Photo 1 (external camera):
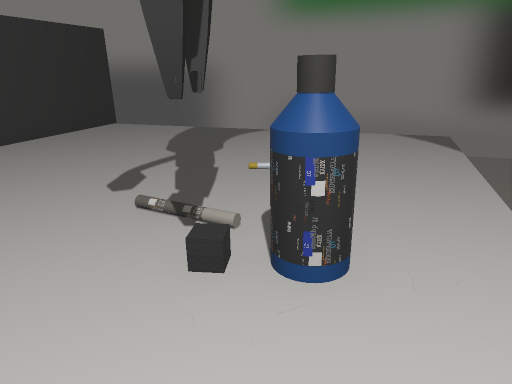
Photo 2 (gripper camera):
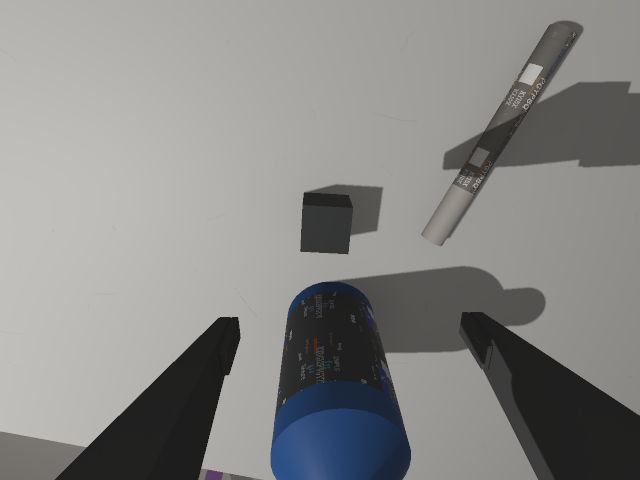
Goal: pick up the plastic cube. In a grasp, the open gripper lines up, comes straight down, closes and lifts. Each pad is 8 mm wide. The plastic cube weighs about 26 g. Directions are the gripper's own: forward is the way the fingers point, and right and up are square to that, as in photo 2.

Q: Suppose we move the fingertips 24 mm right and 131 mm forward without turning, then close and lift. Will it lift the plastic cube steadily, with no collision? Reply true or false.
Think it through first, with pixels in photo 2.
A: Open fingertips: (314, 206) and (420, 204)
Their height above the table: 10 mm
Way in: a finger hits the plastic cube at (314, 221).
Answer: false
